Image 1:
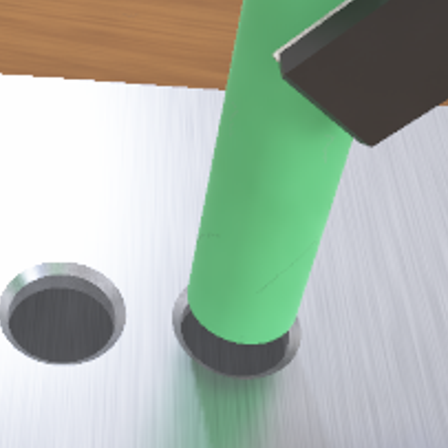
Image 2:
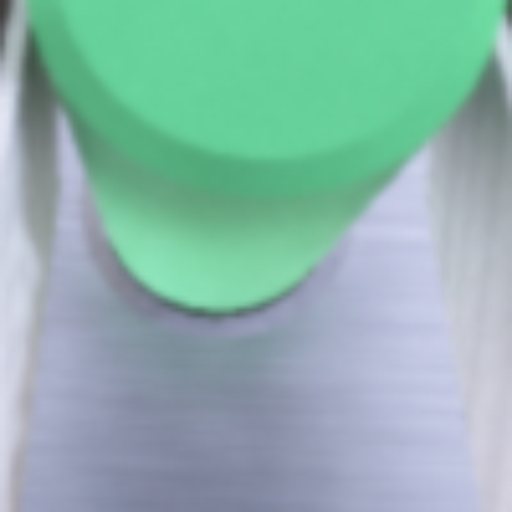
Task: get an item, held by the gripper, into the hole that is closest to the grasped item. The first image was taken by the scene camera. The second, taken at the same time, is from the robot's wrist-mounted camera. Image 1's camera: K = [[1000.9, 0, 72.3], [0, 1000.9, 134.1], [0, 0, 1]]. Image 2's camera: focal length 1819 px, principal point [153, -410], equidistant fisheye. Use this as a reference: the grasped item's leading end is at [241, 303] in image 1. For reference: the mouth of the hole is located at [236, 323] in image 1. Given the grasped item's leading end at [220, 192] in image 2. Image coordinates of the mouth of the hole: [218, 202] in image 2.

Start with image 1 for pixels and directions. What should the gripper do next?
It's lined up and straight, so guide it straight in.
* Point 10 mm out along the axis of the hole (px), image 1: [244, 292]
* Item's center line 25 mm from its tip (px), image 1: [263, 216]
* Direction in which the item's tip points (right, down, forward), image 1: [-0.04, 0.73, 0.68]
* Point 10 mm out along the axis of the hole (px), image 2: [221, 190]
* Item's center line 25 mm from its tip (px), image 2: [227, 154]
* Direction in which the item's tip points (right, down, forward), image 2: [0.01, 0.44, 0.90]
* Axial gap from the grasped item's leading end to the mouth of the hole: 6.8 mm
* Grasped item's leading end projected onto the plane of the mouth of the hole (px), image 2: [218, 201]
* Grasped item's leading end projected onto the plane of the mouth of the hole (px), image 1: [235, 323]

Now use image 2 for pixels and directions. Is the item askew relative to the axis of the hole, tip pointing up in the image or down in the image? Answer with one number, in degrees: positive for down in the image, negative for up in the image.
0
